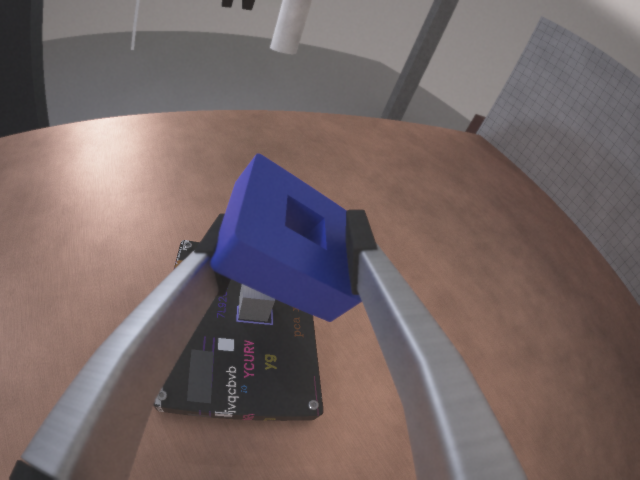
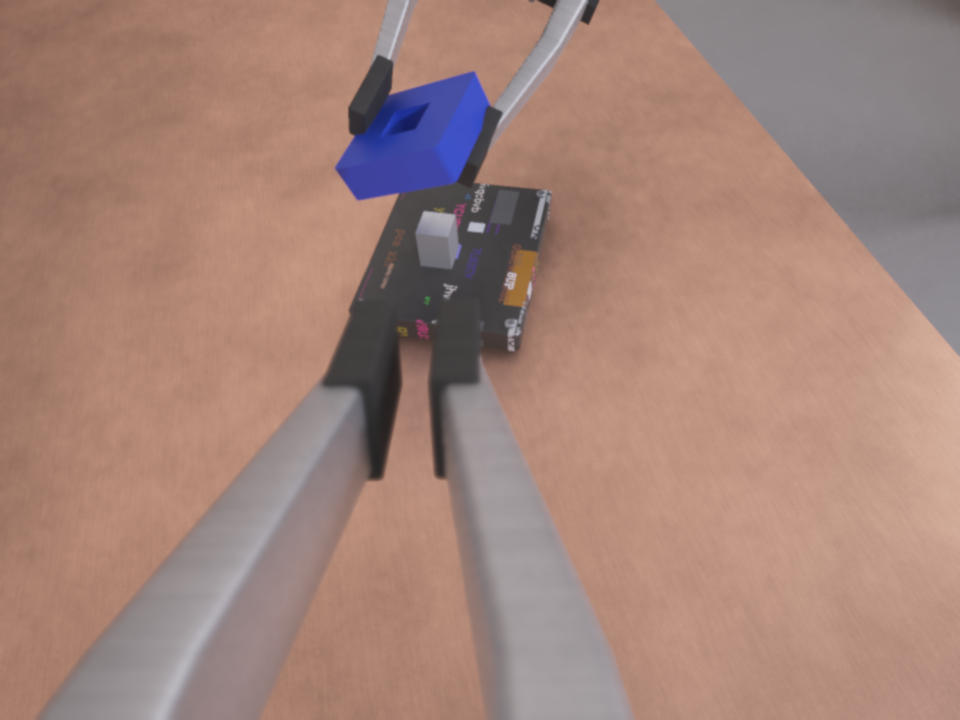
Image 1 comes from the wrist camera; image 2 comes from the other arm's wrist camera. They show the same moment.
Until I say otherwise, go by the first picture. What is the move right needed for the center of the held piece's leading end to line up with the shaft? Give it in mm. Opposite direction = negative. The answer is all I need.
-4.0

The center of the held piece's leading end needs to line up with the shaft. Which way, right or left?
Left

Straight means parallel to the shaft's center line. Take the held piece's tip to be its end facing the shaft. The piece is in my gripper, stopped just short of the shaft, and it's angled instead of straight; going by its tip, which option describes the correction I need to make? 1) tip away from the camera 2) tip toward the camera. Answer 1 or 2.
1

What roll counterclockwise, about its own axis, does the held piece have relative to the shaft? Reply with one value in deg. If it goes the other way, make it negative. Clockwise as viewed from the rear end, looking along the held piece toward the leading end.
-5.3

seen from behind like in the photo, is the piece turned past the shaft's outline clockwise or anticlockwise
clockwise

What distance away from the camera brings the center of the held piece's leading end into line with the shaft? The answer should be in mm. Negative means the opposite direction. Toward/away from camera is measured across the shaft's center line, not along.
4.5

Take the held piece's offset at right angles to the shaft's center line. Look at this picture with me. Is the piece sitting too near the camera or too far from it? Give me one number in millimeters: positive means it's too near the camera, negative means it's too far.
+4.5 mm

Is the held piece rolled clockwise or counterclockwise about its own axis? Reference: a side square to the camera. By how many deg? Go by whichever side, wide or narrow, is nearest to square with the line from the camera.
Counterclockwise, 27.1 degrees

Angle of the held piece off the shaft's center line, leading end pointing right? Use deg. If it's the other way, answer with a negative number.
-21.4

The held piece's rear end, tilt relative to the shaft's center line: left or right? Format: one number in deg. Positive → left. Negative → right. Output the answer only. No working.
-21.4
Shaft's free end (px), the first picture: (259, 285)
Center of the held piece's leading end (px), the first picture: (280, 247)
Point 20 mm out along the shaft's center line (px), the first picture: (266, 260)
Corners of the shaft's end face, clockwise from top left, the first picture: (244, 271), (274, 275), (275, 300), (242, 297)
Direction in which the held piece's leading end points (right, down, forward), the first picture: [-0.64, 0.58, 0.51]
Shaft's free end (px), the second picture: (435, 223)
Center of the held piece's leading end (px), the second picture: (424, 153)
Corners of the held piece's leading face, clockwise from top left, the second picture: (397, 128), (493, 105), (456, 183), (354, 201)
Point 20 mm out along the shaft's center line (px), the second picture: (431, 190)
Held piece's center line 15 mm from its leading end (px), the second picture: (407, 124)
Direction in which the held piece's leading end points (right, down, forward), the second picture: [0.41, 0.60, 0.68]
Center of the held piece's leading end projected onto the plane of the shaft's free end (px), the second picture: (432, 216)
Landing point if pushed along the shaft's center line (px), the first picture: (264, 295)

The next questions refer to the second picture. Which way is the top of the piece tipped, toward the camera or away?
away

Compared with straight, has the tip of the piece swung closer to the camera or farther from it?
closer
